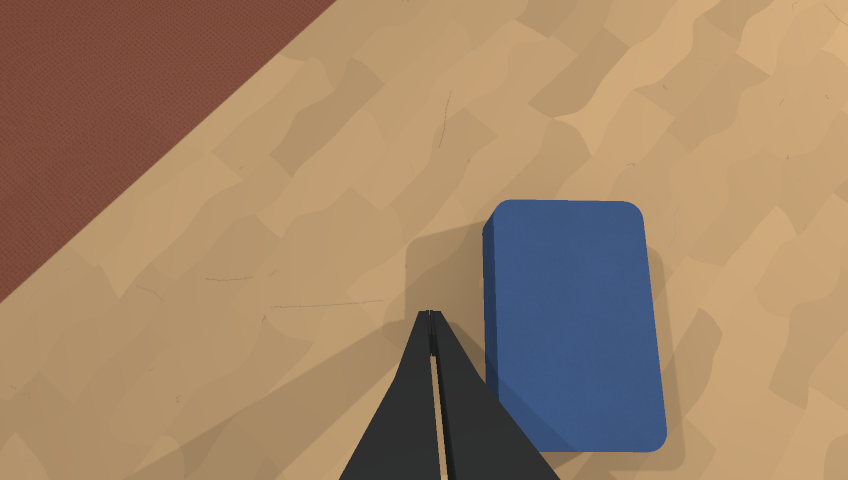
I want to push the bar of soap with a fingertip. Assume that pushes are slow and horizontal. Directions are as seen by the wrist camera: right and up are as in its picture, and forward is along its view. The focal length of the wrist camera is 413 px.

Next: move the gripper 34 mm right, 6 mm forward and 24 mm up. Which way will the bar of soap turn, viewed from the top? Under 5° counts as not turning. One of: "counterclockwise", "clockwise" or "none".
clockwise
